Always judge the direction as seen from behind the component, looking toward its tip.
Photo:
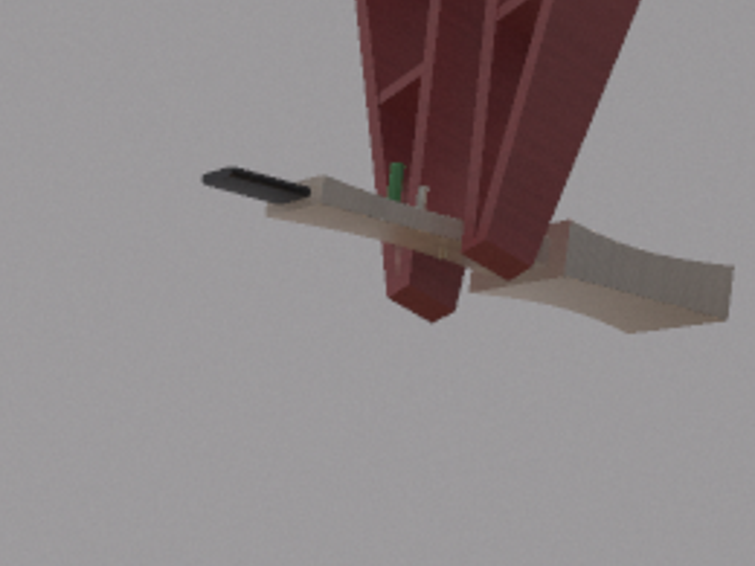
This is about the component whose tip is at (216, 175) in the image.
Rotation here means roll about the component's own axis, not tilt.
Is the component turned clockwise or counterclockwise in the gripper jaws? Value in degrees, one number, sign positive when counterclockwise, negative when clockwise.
17
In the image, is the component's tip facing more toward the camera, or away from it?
Toward
